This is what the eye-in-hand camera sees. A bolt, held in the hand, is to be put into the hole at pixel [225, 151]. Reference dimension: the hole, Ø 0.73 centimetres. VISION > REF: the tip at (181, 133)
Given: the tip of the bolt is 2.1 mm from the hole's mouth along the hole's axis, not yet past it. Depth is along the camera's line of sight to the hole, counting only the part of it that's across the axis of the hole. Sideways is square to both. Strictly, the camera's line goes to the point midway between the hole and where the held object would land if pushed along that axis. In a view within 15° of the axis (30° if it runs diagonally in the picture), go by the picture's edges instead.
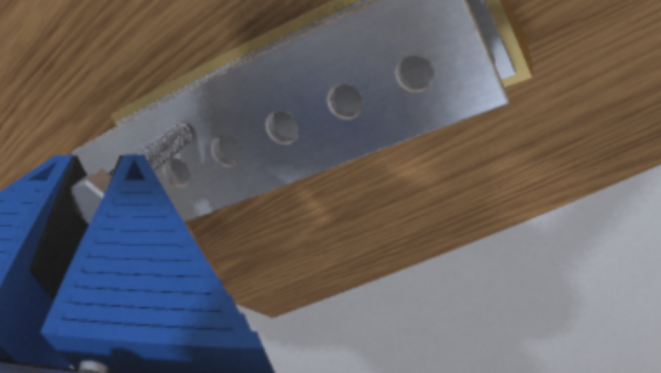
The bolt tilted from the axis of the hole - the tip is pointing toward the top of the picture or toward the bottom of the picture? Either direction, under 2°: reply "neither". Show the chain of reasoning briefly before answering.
Tip at (181, 133)
30 mm back along its center line: (110, 188)
If it were straight, that would be at (110, 188)
The difference has a component of 0.0 px toward the top of the picture
At about 4.87 px/mm, that's 0.0 / 4.87 = 0.0 mm
Its tail end leans asin(0.0 / 30) = 0° that way
=> neither
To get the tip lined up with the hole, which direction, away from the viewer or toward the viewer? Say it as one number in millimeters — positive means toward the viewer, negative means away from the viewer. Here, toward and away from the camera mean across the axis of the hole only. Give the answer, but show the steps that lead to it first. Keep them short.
Tip at (181, 133), hole at (225, 151)
Gap along the axis ≈ 2.1 mm
Pushed straight in, it lands at (186, 130)
Its miss has a component of 18.9 px away from the viewer
Scale that way ≈ 3.29 px/mm
Offset = 18.9 / 3.29 = 5.7 mm
=> 5.7
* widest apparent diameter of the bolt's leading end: 24 px
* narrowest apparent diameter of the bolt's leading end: 18 px
